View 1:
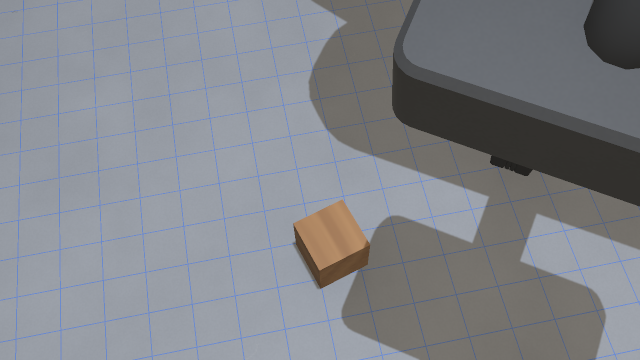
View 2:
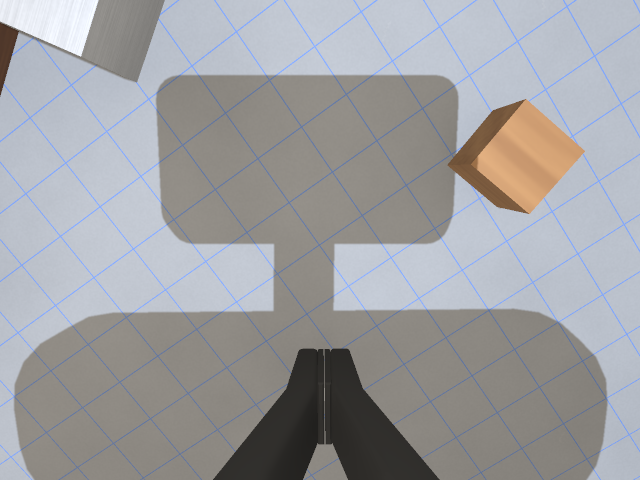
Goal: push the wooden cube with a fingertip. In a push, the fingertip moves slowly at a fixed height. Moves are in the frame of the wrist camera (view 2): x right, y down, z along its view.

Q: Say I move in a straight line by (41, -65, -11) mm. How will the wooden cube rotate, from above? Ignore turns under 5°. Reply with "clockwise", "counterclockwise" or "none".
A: clockwise

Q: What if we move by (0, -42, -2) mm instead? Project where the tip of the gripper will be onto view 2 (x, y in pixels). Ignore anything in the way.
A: (324, 241)

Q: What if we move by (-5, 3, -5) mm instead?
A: (308, 392)

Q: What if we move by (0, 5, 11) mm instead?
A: (323, 379)

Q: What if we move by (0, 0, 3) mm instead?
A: (324, 372)

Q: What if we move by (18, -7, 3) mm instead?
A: (381, 350)
